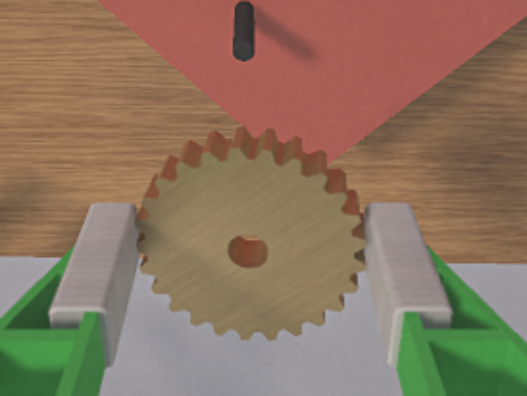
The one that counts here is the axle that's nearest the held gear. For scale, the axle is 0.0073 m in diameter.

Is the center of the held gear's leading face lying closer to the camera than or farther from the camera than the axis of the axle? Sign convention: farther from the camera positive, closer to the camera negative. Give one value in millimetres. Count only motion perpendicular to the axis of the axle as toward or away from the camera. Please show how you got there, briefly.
Leading end at (252, 224), axle at (243, 52)
Gap along the axis ≈ 79.2 mm
Pushed straight on, it lands at (250, 58)
Its miss has a component of 6.5 px farther from the camera
Scale that way ≈ 2.77 px/mm
Offset = 6.5 / 2.77 = 2.3 mm
Final answer: 2.3
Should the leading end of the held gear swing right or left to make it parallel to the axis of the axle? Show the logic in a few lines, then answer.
Leading end at (252, 224)
10 mm back along its center line: (247, 255)
If it were straight, that would be at (252, 259)
The difference has a component of 5.3 px left
At about 5.09 px/mm, that's 5.3 / 5.09 = 1.0 mm
Its rear end leans asin(1.0 / 10) = 6° that way, so its leading end points right
Final answer: left
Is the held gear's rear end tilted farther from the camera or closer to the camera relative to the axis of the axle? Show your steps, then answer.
Leading end at (252, 224)
10 mm back along its center line: (247, 255)
If it were straight, that would be at (252, 259)
The difference has a component of 3.7 px closer to the camera
At about 3.79 px/mm, that's 3.7 / 3.79 = 1.0 mm
Its rear end leans asin(1.0 / 10) = 6° that way, so its leading end points farther from the camera
Final answer: closer
